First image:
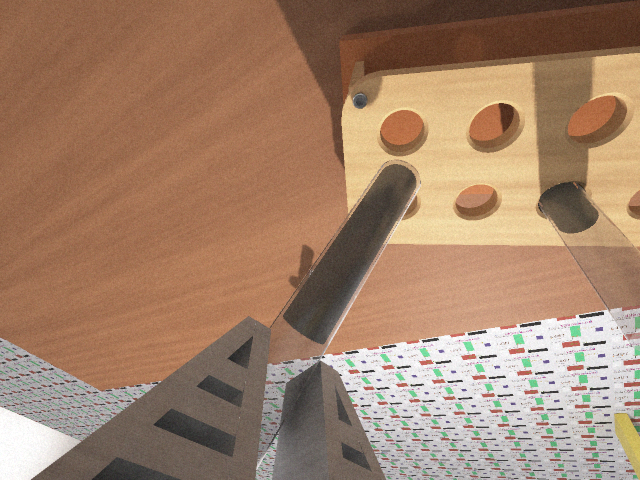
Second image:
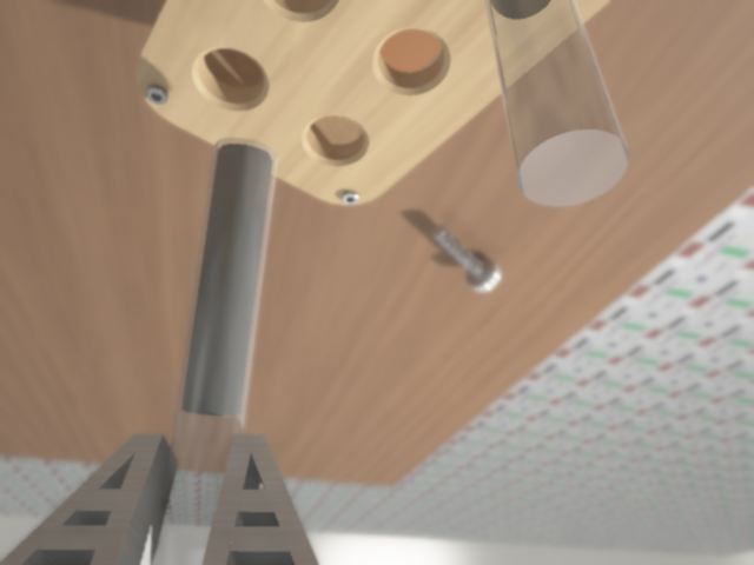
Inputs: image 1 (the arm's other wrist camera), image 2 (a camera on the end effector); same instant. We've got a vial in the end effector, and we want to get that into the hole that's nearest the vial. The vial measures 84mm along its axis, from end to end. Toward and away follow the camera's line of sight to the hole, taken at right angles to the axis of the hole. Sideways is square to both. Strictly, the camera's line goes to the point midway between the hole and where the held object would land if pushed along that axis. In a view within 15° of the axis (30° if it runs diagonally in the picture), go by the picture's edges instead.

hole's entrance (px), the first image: (402, 133)
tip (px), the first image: (401, 175)
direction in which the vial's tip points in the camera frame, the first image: [0.52, -0.73, 0.44]
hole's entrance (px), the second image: (231, 80)
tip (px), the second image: (246, 148)
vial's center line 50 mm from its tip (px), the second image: (208, 429)
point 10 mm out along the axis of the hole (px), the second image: (222, 115)
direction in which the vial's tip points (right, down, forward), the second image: [0.11, -0.99, 0.11]
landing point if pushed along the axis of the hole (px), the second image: (256, 98)
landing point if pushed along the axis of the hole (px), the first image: (398, 152)

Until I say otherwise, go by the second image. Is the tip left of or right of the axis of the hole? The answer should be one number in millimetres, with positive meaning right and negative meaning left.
5.3

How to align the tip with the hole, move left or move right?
left

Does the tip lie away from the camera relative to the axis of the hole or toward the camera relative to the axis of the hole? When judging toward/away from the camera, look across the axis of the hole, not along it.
away

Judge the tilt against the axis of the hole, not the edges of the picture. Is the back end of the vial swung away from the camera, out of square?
Yes
